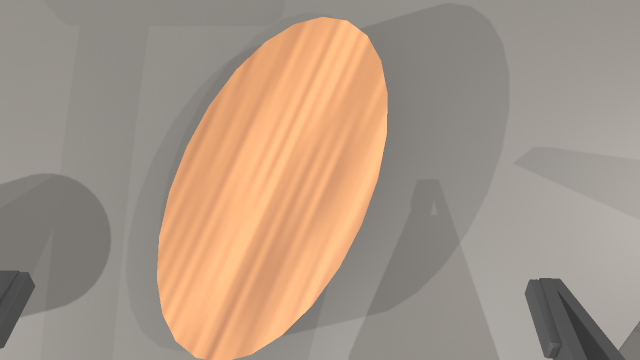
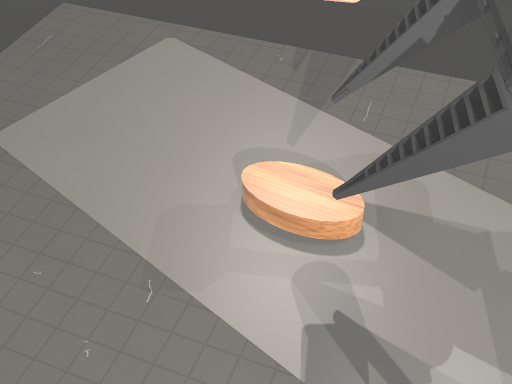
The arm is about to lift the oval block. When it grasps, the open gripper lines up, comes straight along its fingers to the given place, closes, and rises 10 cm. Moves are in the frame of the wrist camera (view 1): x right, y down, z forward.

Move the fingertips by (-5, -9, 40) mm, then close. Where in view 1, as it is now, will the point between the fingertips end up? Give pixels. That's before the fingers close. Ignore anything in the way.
(268, 217)

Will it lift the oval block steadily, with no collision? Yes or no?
No

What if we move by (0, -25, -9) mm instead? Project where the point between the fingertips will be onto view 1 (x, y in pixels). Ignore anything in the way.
(273, 143)

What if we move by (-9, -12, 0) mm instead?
(225, 217)

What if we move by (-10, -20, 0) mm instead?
(221, 173)

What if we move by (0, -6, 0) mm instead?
(277, 246)

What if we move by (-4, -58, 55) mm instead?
(278, 36)

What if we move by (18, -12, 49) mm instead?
(359, 202)
